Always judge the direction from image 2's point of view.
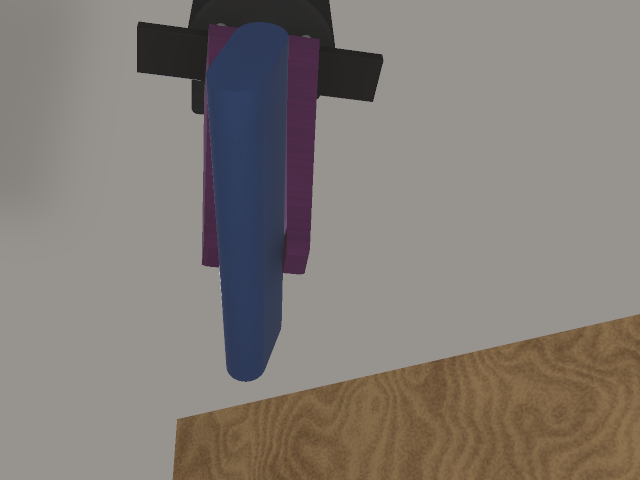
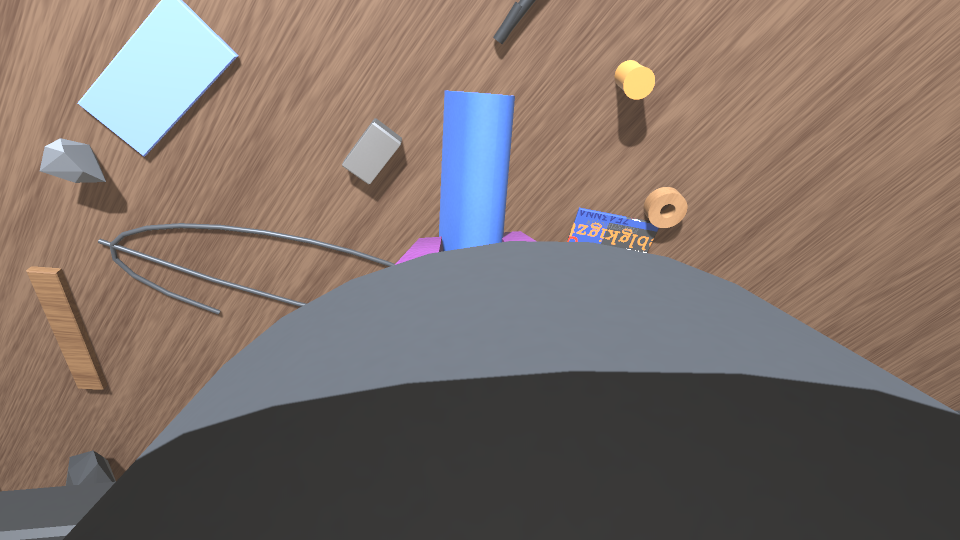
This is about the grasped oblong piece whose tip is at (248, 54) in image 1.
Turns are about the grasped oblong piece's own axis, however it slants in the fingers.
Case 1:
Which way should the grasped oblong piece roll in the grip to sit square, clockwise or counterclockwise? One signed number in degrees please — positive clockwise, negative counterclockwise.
+18
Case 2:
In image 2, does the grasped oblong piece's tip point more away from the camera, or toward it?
away
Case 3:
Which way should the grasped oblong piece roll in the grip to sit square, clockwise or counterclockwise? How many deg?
18 deg clockwise
